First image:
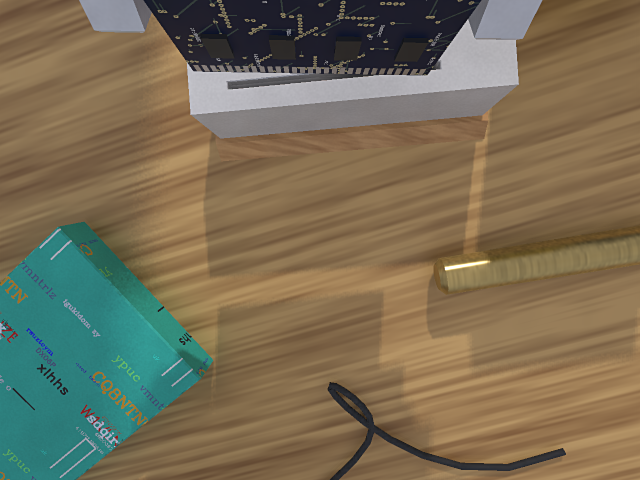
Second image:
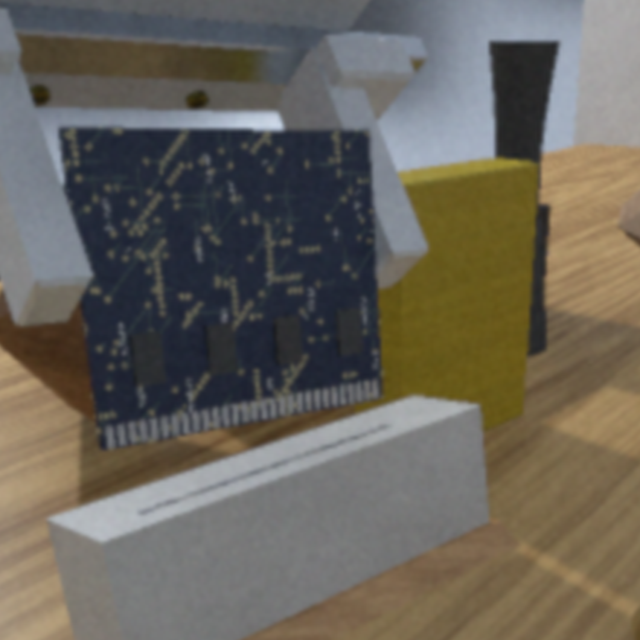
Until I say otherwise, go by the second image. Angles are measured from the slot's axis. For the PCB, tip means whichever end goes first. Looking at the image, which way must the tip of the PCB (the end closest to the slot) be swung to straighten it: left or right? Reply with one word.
right
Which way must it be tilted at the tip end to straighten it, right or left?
right
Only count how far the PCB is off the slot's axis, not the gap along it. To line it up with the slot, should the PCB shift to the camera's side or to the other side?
the other side
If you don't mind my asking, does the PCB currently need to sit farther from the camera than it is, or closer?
farther
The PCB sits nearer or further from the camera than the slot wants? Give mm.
Nearer, 5 mm.
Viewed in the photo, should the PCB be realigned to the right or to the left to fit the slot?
Right
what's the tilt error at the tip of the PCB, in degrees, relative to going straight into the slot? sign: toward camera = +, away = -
+3°
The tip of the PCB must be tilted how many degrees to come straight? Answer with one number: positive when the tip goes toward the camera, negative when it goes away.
-3°
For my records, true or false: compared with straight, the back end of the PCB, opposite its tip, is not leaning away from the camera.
False
